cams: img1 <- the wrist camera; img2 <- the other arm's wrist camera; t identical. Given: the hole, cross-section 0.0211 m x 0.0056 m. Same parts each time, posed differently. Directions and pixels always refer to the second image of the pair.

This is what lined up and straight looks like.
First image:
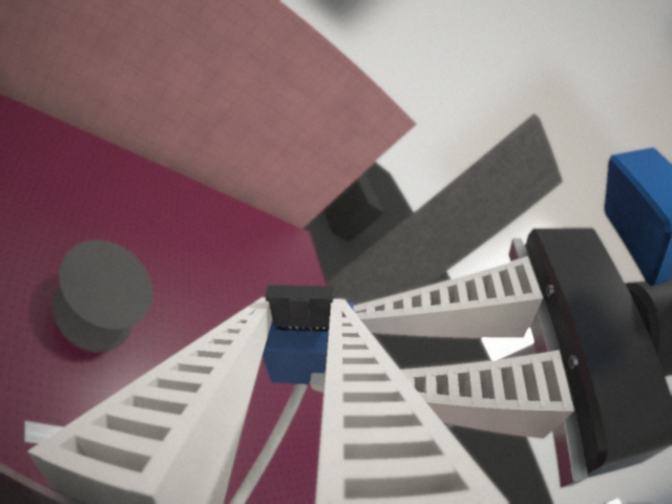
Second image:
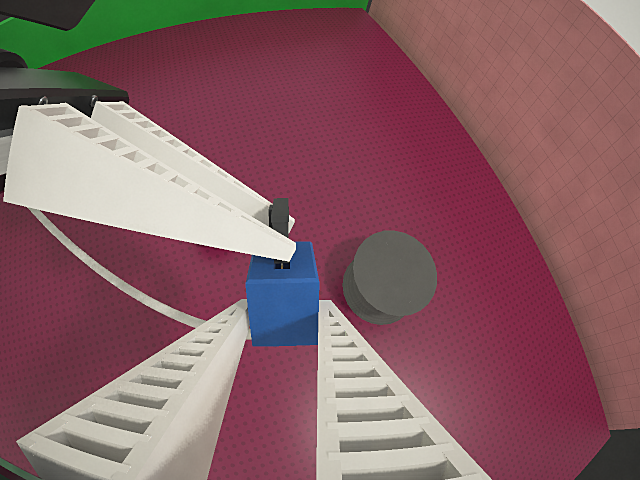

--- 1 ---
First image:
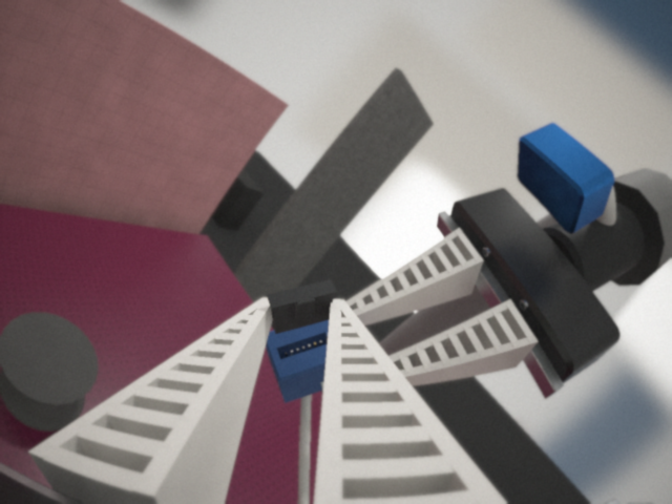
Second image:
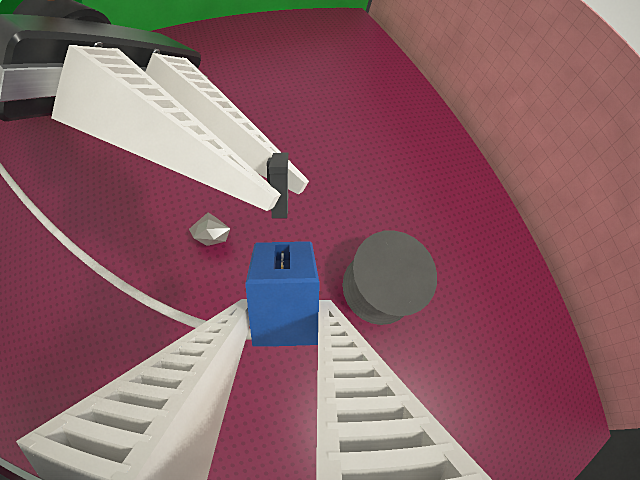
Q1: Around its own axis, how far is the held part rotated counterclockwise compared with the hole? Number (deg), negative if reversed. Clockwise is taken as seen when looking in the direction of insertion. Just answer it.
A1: -1
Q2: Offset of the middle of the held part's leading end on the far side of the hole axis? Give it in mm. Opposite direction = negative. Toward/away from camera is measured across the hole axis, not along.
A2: 0
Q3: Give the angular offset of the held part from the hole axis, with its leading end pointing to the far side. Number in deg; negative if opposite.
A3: 4
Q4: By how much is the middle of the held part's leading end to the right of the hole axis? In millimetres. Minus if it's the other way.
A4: 0
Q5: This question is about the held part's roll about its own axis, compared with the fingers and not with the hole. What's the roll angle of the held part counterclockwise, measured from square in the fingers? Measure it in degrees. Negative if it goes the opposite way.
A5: 23
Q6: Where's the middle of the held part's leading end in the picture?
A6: (280, 207)
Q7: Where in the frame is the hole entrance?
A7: (282, 255)
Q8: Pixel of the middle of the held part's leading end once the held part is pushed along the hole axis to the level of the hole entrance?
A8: (282, 255)
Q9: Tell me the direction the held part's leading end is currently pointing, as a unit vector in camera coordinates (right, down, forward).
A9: [-0.02, 0.90, 0.44]
